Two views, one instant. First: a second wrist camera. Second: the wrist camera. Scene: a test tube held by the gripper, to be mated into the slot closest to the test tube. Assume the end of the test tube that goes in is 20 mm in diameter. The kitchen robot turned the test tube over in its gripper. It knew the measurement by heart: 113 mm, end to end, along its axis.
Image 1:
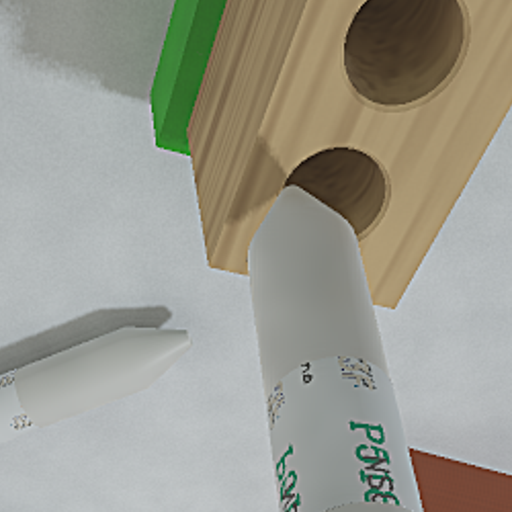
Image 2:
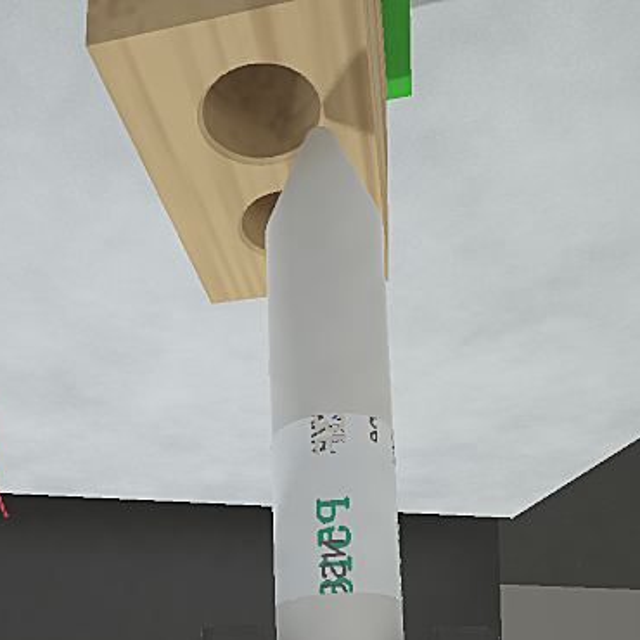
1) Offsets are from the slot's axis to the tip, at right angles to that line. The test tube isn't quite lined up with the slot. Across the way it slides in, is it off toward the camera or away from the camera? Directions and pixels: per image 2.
toward
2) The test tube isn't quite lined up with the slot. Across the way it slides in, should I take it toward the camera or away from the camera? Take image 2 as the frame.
away
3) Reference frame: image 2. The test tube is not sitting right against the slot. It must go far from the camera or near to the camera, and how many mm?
Far from the camera, by 0.7 mm.
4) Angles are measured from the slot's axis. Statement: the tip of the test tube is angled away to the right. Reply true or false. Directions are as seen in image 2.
false
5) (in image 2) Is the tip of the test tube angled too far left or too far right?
Too far left
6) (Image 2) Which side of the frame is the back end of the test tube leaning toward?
Right
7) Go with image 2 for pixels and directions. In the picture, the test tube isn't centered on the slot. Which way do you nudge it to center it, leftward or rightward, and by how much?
Leftward, 10.4 mm
